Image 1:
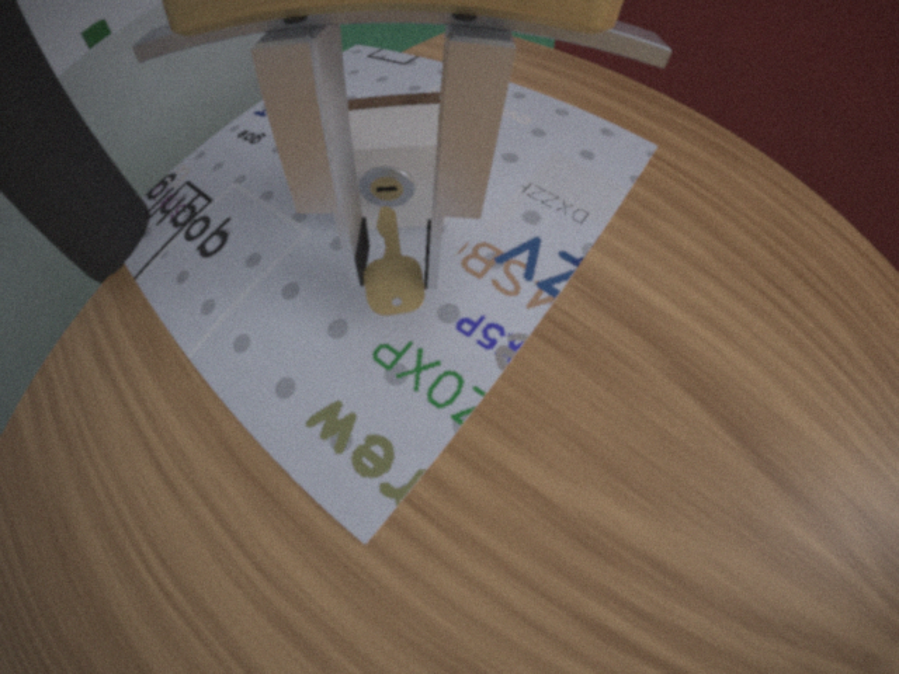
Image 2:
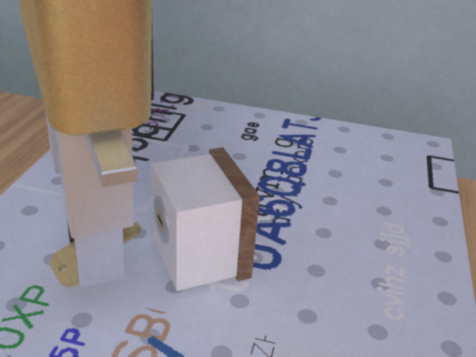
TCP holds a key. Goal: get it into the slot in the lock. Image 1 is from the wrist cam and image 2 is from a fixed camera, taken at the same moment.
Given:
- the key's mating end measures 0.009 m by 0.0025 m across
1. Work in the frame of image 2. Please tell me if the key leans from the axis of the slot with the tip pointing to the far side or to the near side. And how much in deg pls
Near side, 3°

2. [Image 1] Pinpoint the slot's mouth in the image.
(386, 189)

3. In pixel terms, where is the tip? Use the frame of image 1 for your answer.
(384, 207)

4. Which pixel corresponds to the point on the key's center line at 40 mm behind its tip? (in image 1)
(395, 295)

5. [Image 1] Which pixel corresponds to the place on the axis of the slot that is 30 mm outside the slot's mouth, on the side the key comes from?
(378, 240)

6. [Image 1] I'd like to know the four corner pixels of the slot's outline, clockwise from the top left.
(375, 187), (396, 185), (397, 190), (376, 192)

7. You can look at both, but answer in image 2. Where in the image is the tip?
(139, 225)

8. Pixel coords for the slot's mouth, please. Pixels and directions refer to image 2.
(160, 219)

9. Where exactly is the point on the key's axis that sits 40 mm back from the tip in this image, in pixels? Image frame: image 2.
(68, 266)

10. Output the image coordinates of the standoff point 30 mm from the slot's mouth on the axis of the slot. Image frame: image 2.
(102, 231)

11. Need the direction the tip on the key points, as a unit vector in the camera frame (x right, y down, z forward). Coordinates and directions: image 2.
[0.82, -0.49, 0.29]

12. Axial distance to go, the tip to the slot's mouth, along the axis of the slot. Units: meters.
0.0112 m

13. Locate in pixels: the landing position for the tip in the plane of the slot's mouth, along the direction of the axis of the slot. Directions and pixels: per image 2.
(160, 221)

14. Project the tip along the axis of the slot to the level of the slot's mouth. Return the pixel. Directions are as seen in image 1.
(387, 190)

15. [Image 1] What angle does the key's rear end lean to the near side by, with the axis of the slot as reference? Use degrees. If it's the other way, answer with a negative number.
-14
